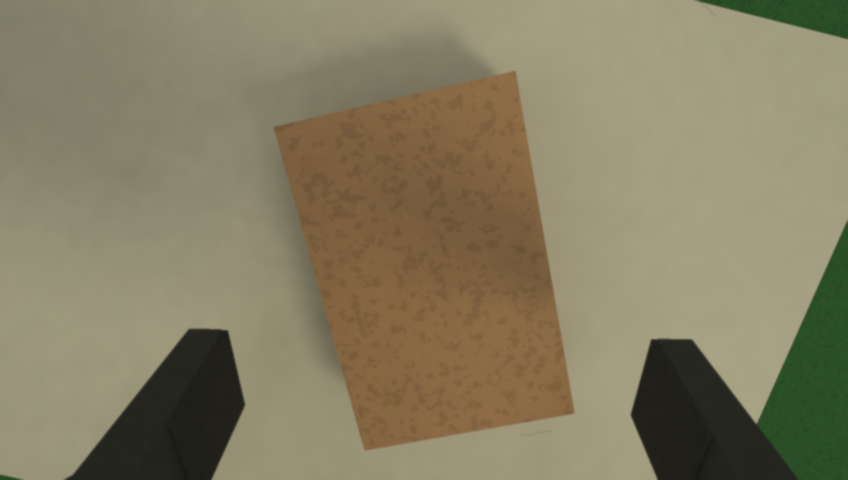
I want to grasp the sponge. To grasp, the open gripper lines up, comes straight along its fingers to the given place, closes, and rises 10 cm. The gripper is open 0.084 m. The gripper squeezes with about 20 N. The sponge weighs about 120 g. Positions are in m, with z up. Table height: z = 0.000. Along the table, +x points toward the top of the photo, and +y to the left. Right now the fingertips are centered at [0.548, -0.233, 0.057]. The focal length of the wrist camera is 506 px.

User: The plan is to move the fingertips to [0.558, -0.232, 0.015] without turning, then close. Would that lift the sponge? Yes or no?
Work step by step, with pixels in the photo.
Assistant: Open fingertips: [288, 266] and [582, 271]
Their height above the table: 0.015 m
Way in: clear.
The fingers overlap it by 0.015 m from their tips.
Width at the pads: 0.067 m
Once gripped, the pads press on it about 15° from head-on.
Weight: about 120 g
Center of mass: [433, 264]
The pads can hold that.
Answer: Yes

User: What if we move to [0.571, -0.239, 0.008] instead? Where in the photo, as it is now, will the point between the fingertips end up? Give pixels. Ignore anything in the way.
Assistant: [457, 218]

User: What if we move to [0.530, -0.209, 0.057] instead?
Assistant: [324, 446]
